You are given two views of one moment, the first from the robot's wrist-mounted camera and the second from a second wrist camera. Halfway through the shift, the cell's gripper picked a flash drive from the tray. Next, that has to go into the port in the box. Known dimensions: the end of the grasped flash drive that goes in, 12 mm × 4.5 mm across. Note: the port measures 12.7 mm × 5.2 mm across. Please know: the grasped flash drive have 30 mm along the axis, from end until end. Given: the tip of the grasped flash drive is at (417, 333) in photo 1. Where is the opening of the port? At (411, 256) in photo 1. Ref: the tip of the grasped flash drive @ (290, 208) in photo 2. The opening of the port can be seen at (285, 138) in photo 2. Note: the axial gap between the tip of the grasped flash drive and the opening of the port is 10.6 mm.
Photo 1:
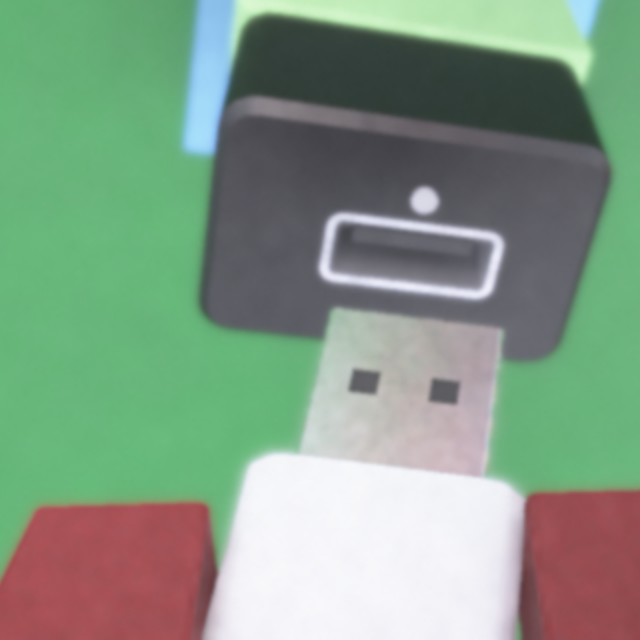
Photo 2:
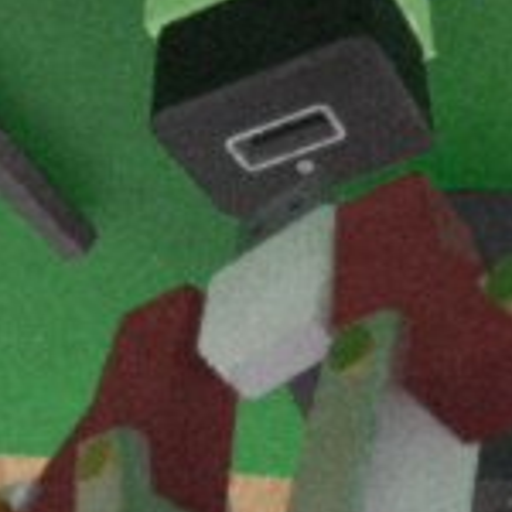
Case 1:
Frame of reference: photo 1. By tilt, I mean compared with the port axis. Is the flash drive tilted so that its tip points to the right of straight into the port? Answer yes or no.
yes
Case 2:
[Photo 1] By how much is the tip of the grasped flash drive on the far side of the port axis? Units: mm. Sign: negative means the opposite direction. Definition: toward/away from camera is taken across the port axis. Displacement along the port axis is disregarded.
-0.8
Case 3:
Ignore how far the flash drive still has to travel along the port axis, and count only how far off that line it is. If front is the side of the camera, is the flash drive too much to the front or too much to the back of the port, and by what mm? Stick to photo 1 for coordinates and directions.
Too much to the front, 0.8 mm.
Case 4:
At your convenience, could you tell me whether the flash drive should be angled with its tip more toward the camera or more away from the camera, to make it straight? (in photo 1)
Away
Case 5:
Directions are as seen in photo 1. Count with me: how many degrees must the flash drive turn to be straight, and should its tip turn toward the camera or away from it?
17 degrees, away from the camera.
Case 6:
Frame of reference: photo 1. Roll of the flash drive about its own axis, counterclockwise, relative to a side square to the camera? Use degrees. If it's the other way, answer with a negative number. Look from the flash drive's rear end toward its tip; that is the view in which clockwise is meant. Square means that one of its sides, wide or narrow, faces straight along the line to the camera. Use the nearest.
6
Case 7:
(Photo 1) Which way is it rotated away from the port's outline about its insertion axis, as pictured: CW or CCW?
CCW
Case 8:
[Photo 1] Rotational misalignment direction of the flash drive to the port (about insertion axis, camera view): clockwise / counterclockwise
counterclockwise
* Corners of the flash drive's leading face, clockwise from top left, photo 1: (331, 305), (504, 325), (500, 361), (334, 341)
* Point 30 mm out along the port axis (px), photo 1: (430, 562)
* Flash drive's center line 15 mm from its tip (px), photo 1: (380, 536)
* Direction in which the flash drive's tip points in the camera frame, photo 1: [0.11, -0.73, 0.67]
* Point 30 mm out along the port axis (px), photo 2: (287, 343)
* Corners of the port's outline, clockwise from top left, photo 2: (229, 142), (322, 107), (341, 134), (250, 168)
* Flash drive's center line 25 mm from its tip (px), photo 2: (282, 330)
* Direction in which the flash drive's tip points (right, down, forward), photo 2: [-0.03, -0.50, 0.86]
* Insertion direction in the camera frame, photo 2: [-0.06, -0.77, 0.63]
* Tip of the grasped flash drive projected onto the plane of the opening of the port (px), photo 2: (289, 142)
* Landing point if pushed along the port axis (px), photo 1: (411, 248)
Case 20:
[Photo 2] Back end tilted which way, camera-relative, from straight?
Toward the camera.
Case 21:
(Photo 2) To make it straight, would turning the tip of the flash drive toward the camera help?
Yes
